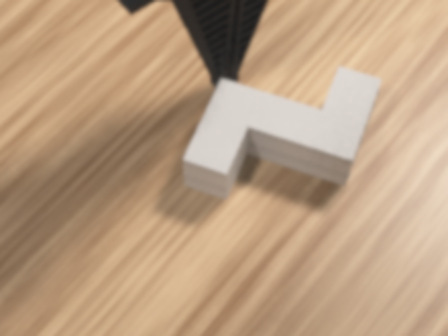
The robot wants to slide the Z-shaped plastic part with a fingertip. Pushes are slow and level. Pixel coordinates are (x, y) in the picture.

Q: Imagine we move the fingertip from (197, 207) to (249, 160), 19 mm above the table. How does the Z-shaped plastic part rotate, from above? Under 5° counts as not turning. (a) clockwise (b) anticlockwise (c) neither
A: c
